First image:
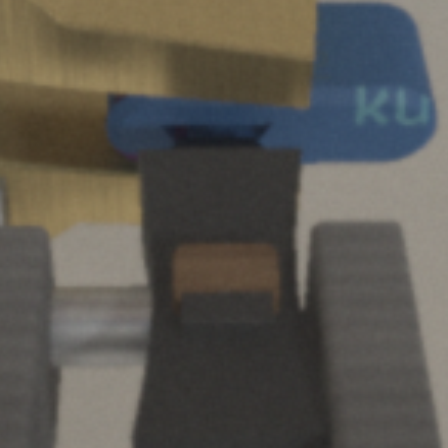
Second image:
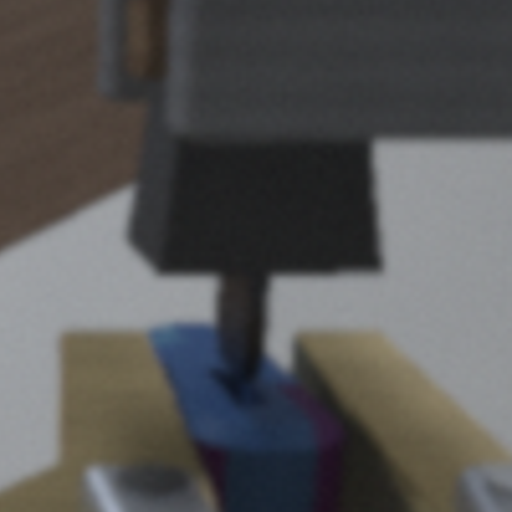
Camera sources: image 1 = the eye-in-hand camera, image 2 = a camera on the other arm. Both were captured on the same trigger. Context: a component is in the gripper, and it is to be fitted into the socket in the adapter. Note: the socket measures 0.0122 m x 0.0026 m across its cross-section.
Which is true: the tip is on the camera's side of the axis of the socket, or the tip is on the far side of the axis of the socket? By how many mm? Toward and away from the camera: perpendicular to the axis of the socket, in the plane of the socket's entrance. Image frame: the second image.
0 mm
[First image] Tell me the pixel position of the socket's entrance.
(216, 133)
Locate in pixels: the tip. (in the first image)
(216, 141)
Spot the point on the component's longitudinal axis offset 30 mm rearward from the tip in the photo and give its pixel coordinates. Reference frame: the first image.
(226, 374)
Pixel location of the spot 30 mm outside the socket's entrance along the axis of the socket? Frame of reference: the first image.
(225, 362)
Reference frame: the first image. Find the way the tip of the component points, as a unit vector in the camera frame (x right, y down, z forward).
[-0.03, -0.67, 0.74]
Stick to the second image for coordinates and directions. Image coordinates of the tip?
(239, 370)
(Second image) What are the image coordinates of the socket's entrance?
(238, 387)
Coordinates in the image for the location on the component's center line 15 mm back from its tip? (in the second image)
(250, 172)
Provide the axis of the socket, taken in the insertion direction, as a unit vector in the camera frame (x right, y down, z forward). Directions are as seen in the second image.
[0.00, 0.96, 0.27]
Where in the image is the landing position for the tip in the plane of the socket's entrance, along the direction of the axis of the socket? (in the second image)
(238, 387)
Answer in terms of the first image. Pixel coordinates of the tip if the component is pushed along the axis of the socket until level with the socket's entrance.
(216, 133)
